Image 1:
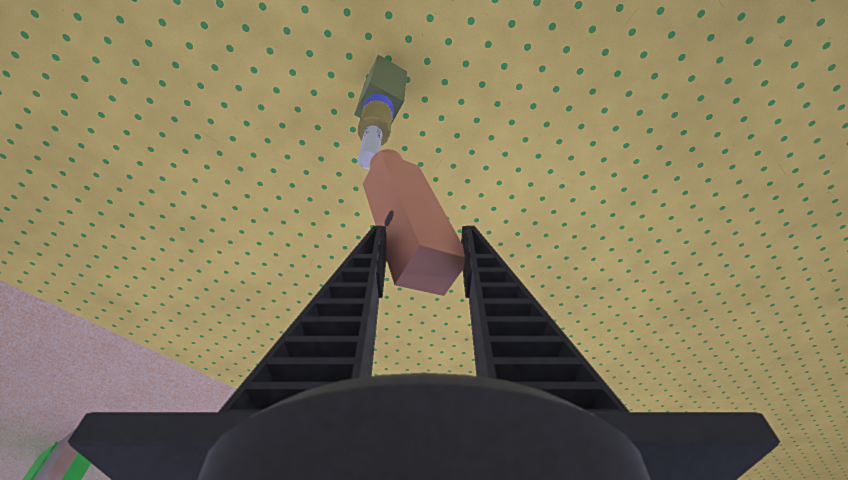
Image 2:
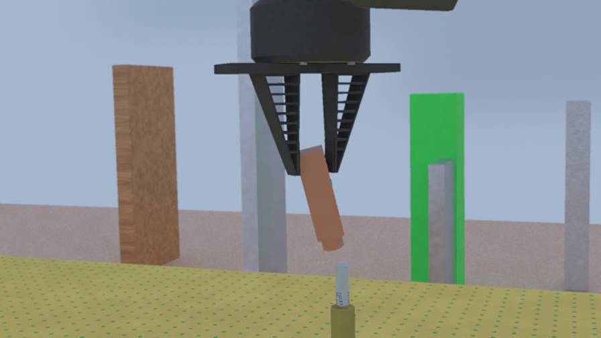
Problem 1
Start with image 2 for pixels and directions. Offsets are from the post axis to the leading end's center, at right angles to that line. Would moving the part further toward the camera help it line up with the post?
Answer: No
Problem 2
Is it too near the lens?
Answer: Yes
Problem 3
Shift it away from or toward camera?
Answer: Away
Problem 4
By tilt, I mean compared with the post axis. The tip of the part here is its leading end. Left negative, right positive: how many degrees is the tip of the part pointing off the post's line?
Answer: 13°
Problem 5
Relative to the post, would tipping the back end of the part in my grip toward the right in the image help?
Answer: Yes
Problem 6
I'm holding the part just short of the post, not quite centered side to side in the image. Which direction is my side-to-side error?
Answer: Leftward.
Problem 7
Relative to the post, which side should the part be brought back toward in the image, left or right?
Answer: Right
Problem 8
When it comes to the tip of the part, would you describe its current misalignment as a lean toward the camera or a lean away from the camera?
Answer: Away
